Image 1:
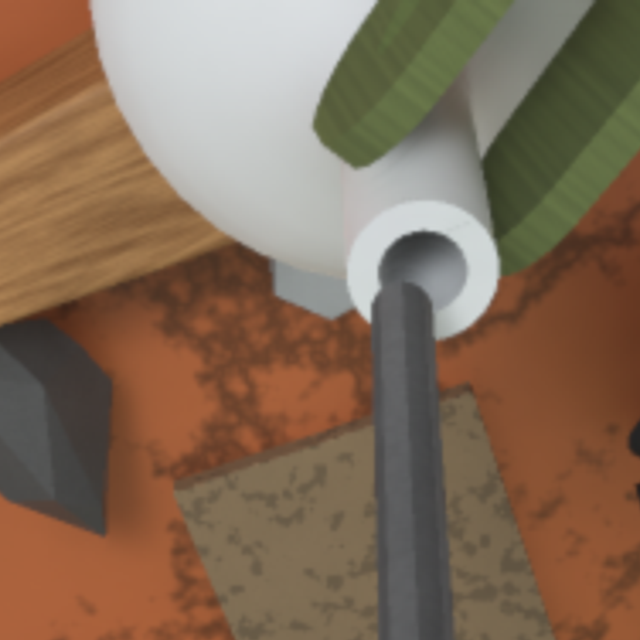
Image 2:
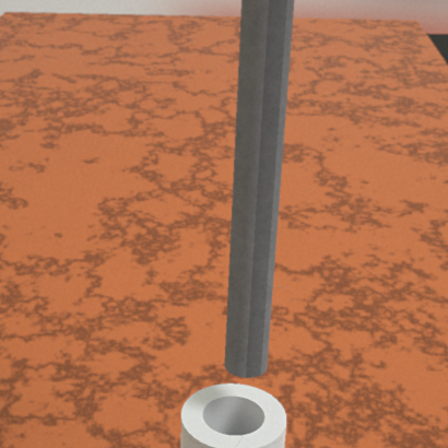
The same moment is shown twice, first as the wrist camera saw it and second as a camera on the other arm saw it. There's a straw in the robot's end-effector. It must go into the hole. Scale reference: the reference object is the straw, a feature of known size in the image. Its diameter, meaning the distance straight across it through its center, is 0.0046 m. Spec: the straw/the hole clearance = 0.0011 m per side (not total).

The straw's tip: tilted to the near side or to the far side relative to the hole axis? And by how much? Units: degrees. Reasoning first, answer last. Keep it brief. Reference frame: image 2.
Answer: Tip at [245, 365]
30 mm back along its center line: [262, 88]
If it were straight, that would be at [258, 89]
The difference has a component of 2.0 px to the far side
At about 2.86 px/mm, that's 2.0 / 2.86 = 0.7 mm
Its back end leans asin(0.7 / 30) = 1° that way, so its tip points to the near side
Final answer: 1 degree to the near side

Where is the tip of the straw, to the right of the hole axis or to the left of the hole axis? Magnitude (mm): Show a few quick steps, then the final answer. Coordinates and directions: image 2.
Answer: Tip at [245, 365], hole at [233, 415]
Gap along the axis ≈ 5.5 mm
Pushed straight in, it lands at [243, 407]
Its miss has a component of 9.6 px right
Scale that way ≈ 9.16 px/mm
Offset = 9.6 / 9.16 = 1.0 mm
Final answer: 1.0 mm right

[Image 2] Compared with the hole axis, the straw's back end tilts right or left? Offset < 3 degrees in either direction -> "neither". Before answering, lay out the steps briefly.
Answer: Tip at [245, 365]
30 mm back along its center line: [262, 88]
If it were straight, that would be at [258, 89]
The difference has a component of 3.6 px right
At about 11.1 px/mm, that's 3.6 / 11.1 = 0.3 mm
Its back end leans asin(0.3 / 30) = 1° that way, so its tip points left
Final answer: neither

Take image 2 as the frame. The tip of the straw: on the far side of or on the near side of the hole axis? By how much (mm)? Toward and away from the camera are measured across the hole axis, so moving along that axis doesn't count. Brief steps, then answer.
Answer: Image 2: tip at [245, 365], hole at [233, 415]
Image 1: tip at [401, 310], hole at [422, 272]
Let g be the gap along the axis, d the offset away from image 2's camera, and s the offset to the right in image 2
s ≈ 1.1 mm
In image 2 it looks 5.3 mm out along the axis: 0.78 g + 0.62 d = 5.3
In image 1 it looks -1.8 mm across the axis (right is positive): -0.78 d - 0.62 s = -1.8
Solving: g = 5.7 mm, d = 1.4 mm
Final answer: 1.4 mm to the far side
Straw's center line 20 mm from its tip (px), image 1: [408, 446]
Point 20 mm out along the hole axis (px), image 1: [437, 399]
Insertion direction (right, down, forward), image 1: [-0.03, -0.62, 0.79]
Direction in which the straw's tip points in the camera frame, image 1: [0.00, -0.63, 0.78]
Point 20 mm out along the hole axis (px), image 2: [240, 250]
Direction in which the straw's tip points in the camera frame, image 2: [-0.01, 0.91, 0.42]
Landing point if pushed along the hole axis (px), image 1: [398, 277]

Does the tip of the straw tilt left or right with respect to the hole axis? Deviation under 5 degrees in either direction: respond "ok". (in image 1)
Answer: ok
